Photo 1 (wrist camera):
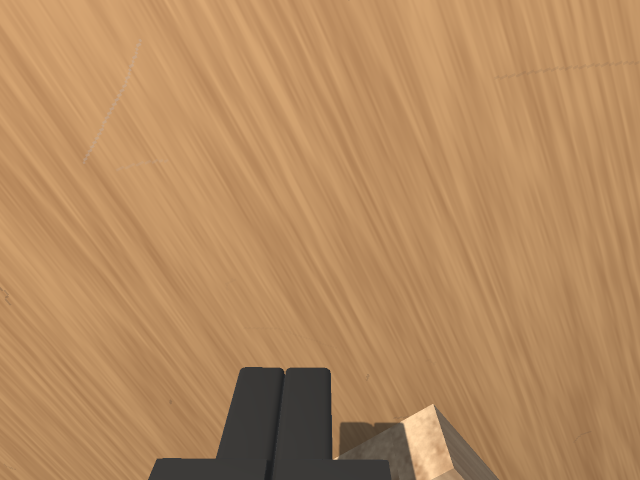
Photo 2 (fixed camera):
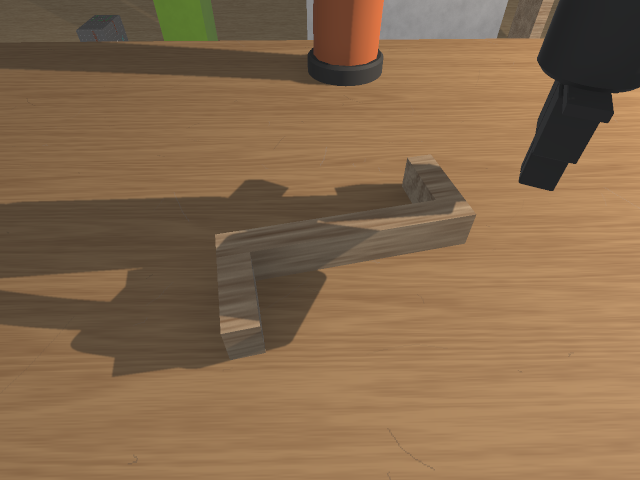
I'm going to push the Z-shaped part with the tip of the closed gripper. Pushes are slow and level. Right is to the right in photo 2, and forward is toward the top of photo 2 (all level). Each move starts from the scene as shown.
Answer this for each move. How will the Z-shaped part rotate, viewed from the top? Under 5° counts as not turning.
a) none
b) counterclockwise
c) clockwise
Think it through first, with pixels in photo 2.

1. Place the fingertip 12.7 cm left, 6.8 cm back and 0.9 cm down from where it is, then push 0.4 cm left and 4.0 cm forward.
Center of mass: (348, 239)
Path: (358, 260) to (348, 214)
Looking along the push, its line passes 0.2 cm right of the center of mass.
That leaves almost no lever to turn it.
Answer: a

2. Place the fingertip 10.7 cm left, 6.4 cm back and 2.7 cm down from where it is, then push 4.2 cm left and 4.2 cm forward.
Center of mass: (348, 239)
Path: (388, 275) to (322, 228)
Looking along the push, its line passes 0.2 cm right of the center of mass.
The fingertip meets that side 32° from head-on, so it slides along it, and the force ends up right of the center of mass.
That turns it counterclockwise.
Answer: b

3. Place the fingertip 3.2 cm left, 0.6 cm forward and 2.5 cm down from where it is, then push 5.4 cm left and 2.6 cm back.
Center of mass: (348, 239)
Path: (476, 200) to (409, 224)
The line of the push goes through the center of mass.
That leaves almost no lever to turn it.
Answer: a

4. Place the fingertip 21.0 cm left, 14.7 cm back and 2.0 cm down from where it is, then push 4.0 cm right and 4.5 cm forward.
Center of mass: (348, 239)
Path: (190, 405) to (282, 321)
Looking along the push, its line passes 1.1 cm right of the center of mass.
The fingertip meets that side 54° from head-on, so it slides along it, and the force ends up near the center of mass.
Answer: a

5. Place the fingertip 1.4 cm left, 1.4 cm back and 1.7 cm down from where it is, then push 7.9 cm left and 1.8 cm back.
Center of mass: (348, 239)
Path: (515, 209) to (406, 227)
Looking along the push, its line passes 0.1 cm right of the center of mass.
That leaves almost no lever to turn it.
Answer: a

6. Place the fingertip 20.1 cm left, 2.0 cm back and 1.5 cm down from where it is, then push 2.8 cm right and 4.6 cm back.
Center of mass: (348, 239)
Path: (245, 213) to (281, 264)
Looking along the push, its line passes 4.8 cm right of the center of mass.
Pushing on the right turns it counterclockwise.
Answer: b

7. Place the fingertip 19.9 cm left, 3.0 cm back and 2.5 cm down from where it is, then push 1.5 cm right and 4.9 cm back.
Center of mass: (348, 239)
Path: (248, 234) to (263, 292)
Looking along the push, its line passes 6.1 cm right of the center of mass.
Pushing on the right turns it counterclockwise.
Answer: b

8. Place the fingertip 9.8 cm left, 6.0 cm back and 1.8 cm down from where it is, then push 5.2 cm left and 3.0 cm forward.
Center of mass: (348, 239)
Path: (404, 261) to (321, 227)
Looking along the push, its line passes 0.1 cm right of the center of mass.
The fingertip meets that side 47° from head-on, so it slides along it, and the force ends up right of the center of mass.
That turns it counterclockwise.
Answer: b
